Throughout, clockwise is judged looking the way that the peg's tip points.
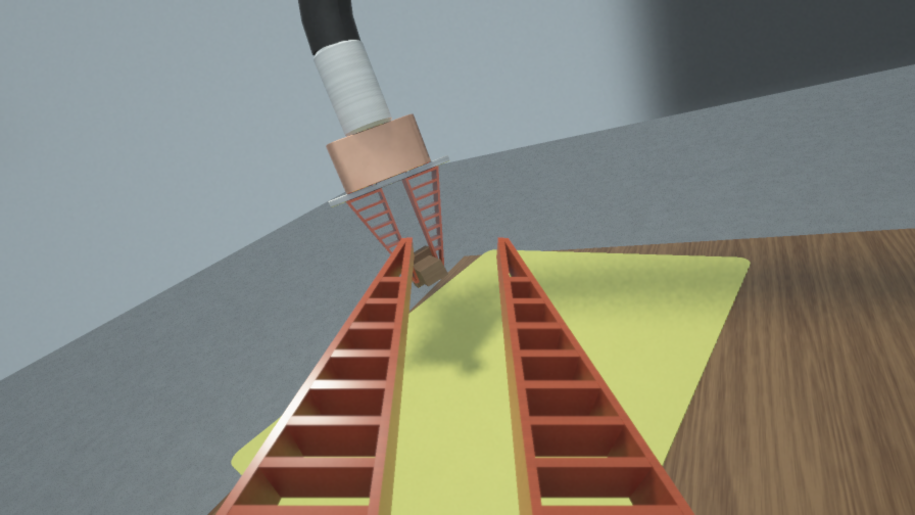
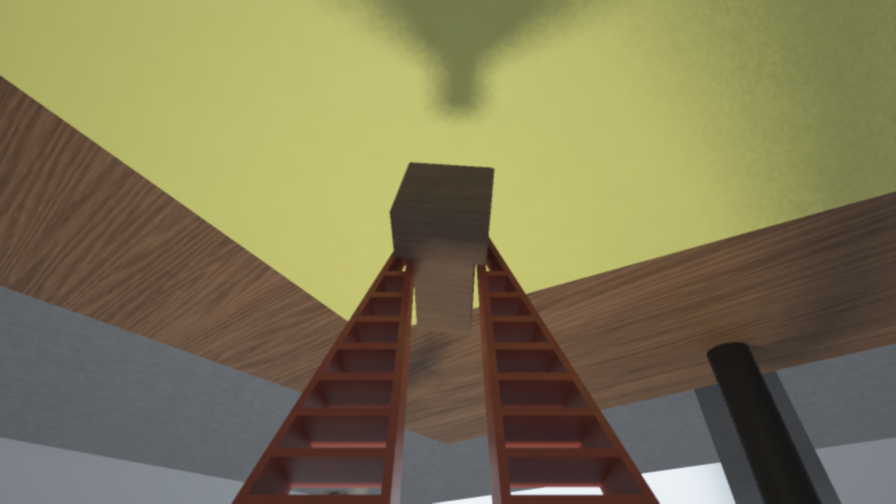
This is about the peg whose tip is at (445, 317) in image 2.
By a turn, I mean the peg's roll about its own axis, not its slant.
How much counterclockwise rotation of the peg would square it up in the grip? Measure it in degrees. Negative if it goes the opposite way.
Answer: 7.5
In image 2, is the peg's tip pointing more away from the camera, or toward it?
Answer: away
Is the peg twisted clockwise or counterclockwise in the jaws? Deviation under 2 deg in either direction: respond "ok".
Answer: clockwise
